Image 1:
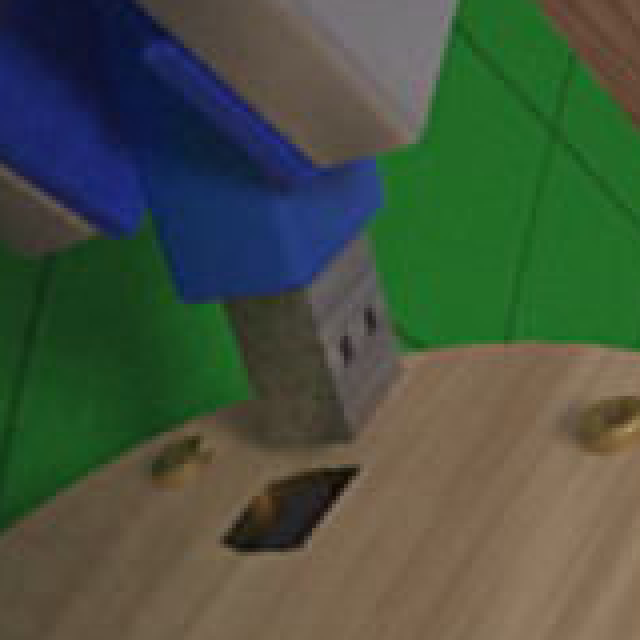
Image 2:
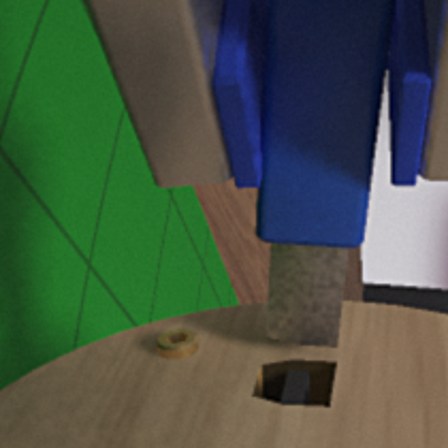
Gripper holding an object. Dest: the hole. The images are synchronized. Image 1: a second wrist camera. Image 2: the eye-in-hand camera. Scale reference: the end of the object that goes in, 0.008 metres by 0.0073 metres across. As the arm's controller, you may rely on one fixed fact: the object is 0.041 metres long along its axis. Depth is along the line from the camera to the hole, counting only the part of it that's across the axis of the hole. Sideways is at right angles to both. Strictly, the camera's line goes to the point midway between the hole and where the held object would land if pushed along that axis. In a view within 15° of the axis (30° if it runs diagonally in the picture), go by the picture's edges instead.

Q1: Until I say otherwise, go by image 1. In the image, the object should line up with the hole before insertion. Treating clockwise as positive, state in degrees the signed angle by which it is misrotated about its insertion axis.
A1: -4°
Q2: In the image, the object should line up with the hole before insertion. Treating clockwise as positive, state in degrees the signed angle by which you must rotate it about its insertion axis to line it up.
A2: +4°
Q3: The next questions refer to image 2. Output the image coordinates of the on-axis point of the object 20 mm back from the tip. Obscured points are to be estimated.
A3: (317, 149)
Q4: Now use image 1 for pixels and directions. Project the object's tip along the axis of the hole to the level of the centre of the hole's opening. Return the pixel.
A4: (342, 435)
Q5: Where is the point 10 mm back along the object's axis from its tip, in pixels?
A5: (292, 281)
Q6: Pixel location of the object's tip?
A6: (333, 412)
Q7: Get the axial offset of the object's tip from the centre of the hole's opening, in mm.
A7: 2 mm
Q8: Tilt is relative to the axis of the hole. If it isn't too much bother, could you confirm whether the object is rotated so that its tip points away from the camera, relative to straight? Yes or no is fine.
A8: Yes
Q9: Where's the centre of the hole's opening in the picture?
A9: (285, 509)
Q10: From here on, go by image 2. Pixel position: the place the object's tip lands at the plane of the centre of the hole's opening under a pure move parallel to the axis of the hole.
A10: (303, 342)
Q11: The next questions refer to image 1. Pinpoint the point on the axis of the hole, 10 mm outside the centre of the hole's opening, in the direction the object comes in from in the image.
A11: (227, 377)
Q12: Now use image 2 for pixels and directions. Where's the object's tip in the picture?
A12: (303, 327)
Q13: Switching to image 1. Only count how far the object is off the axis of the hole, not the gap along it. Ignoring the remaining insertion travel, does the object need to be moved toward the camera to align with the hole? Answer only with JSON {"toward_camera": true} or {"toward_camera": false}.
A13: {"toward_camera": true}
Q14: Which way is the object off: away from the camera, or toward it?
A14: away
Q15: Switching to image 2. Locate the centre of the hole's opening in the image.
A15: (295, 381)
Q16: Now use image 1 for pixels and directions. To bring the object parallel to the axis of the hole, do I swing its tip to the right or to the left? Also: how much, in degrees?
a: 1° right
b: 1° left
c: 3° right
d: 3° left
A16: c
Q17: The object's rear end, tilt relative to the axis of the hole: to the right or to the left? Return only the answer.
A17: right
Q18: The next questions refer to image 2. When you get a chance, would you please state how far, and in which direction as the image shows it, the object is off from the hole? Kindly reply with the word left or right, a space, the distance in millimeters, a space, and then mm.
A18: right 1 mm
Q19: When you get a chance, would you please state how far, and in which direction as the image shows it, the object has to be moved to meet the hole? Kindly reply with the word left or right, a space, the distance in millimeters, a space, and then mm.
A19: left 1 mm
